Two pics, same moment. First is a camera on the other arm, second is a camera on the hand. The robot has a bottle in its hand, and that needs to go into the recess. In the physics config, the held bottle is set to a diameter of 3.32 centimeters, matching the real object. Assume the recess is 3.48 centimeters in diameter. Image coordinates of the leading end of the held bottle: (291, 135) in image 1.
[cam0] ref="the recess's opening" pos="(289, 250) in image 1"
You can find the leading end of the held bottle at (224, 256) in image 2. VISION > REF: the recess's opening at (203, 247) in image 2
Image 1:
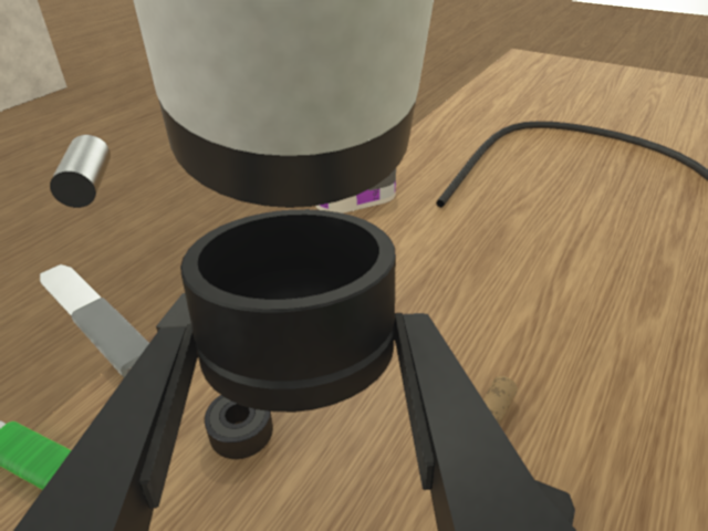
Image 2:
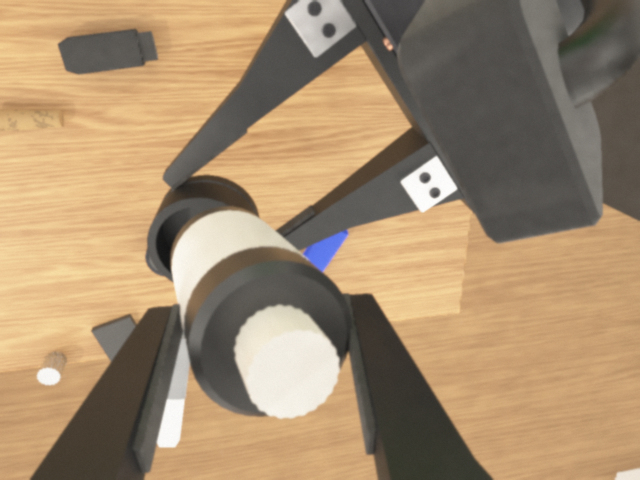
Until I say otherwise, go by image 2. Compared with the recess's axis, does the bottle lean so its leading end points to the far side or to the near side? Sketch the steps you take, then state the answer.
Leading end at (224, 256)
50 mm back along its center line: (258, 314)
If it were straight, that would be at (204, 371)
The difference has a component of 55.0 px to the near side
At about 3.38 px/mm, that's 55.0 / 3.38 = 16.3 mm
Its tail end leans asin(16.3 / 50) = 19° that way, so its leading end points to the far side
=> far side

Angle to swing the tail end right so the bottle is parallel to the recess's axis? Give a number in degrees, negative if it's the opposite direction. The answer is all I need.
-10

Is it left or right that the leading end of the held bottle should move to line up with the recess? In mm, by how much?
left, 7.8 mm

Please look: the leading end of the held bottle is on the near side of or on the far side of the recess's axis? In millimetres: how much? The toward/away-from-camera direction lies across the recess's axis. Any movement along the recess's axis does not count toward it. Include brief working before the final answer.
Image 2: leading end at (224, 256), recess at (203, 247)
Image 1: leading end at (291, 135), recess at (289, 250)
Let g be the gap along the axis, d the offset away from image 2's camera, and s the offset to the right in image 2
s ≈ 7.8 mm
In image 2 it looks 1.1 mm out along the axis: 0.53 g + 0.85 d - 0.03 s = 1.1
In image 1 it looks 16.3 mm out along the axis: 0.89 g + 0.38 d - 0.25 s = 16.3
Solving: g = 27.0 mm, d = -15.3 mm
=> near side, 15.3 mm
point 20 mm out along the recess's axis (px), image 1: (280, 150)
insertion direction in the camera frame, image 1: [0.02, 0.87, 0.49]
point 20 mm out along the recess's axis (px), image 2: (195, 277)
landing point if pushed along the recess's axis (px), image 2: (231, 217)
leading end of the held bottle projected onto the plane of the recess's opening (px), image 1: (304, 296)
